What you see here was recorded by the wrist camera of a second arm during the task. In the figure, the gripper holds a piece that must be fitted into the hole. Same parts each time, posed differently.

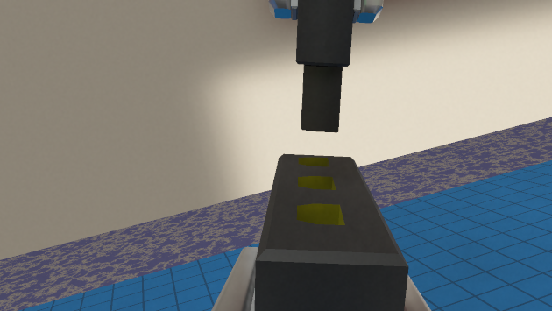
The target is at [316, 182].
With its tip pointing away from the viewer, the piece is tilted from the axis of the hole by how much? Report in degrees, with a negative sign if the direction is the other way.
0
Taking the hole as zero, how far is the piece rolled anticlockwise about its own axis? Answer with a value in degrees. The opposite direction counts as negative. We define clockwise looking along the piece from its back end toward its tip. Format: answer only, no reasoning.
0
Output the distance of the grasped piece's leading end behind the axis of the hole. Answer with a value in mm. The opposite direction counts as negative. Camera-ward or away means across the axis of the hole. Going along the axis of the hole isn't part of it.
0
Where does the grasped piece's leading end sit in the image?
[318, 128]
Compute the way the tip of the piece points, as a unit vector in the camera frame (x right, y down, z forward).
[-0.05, 0.96, 0.29]

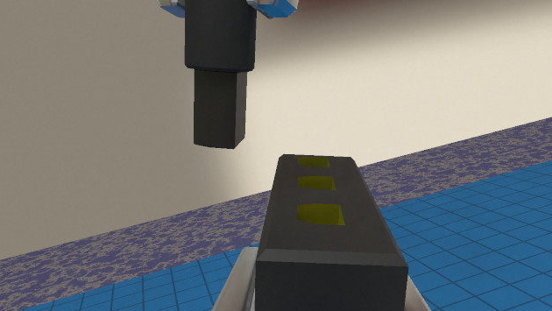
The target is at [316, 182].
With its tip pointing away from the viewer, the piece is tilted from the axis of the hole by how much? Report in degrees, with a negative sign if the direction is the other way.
1
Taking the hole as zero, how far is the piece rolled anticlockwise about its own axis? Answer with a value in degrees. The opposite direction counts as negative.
-2
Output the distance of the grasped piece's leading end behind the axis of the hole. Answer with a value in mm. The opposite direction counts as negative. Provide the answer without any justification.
-18
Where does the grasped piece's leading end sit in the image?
[219, 142]
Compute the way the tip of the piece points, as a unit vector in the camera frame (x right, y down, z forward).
[-0.07, 0.95, 0.30]

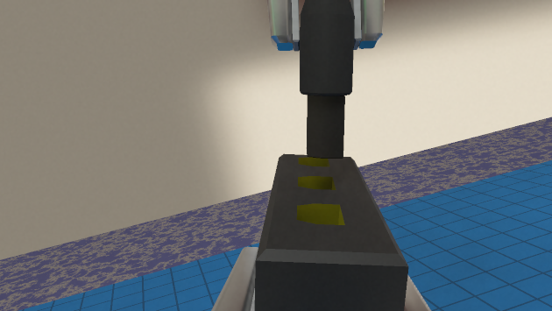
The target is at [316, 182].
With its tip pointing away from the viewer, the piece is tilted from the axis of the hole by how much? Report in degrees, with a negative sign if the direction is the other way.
0
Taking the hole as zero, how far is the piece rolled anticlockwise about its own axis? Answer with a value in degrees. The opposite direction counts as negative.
0
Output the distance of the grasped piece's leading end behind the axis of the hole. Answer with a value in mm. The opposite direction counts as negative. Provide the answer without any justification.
2
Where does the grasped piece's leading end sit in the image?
[324, 153]
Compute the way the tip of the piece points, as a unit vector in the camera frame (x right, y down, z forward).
[-0.01, 0.96, 0.29]

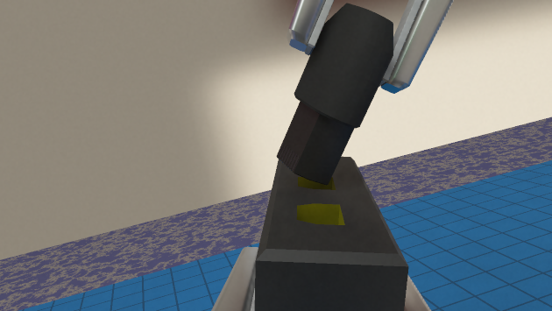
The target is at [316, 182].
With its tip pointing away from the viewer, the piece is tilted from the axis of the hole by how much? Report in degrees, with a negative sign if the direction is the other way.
1
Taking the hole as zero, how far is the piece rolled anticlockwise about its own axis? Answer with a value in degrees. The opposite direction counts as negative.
28
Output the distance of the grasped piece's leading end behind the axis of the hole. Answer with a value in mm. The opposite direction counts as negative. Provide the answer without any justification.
-6
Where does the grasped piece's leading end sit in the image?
[299, 169]
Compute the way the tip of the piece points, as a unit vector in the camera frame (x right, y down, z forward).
[-0.41, 0.87, 0.28]

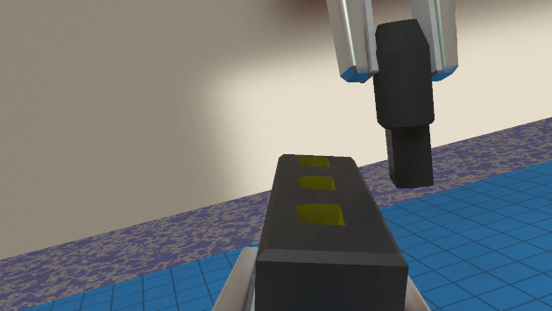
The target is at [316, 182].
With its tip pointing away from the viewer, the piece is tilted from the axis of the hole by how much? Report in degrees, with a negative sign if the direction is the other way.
2
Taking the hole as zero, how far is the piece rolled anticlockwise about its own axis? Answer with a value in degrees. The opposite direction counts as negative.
0
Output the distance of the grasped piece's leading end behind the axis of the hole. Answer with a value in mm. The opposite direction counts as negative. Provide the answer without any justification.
3
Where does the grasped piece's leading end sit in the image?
[410, 181]
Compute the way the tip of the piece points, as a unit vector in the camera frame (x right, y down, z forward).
[0.14, 0.95, 0.29]

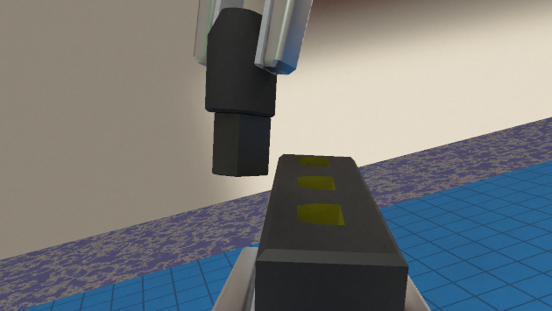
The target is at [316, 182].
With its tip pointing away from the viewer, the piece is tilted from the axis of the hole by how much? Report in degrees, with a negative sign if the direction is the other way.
-9
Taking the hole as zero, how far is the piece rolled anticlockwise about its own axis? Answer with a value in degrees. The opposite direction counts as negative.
-27
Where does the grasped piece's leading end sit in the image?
[238, 174]
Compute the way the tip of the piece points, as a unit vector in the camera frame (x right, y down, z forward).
[-0.06, 0.99, 0.14]

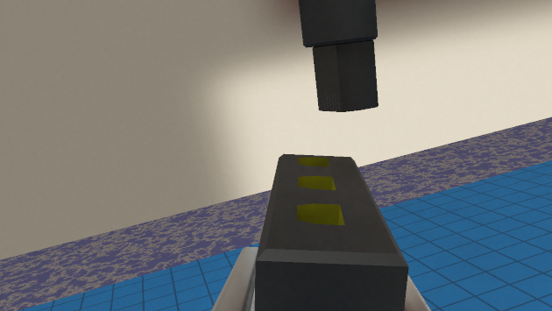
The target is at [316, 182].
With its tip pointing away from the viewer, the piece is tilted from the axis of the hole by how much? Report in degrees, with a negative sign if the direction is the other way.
1
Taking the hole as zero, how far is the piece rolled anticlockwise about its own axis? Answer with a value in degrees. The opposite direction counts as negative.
30
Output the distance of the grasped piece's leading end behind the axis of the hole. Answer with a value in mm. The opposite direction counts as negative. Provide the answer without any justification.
-2
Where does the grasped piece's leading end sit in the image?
[345, 109]
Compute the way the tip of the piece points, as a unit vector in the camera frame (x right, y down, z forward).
[0.11, 0.95, 0.30]

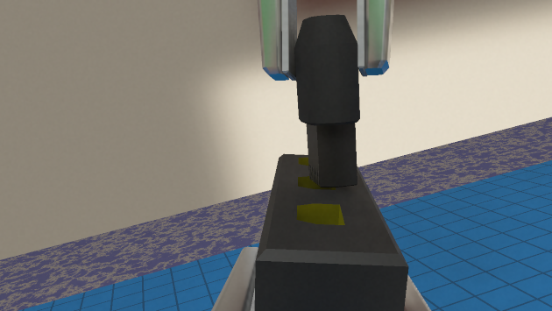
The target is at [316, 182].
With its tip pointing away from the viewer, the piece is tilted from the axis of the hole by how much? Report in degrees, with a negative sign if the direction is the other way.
-1
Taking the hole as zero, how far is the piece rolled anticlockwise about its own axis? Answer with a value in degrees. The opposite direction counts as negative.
13
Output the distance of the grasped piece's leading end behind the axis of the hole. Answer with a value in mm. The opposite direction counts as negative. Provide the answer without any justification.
-2
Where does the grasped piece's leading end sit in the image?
[331, 181]
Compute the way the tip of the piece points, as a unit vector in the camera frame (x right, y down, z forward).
[0.06, 0.96, 0.28]
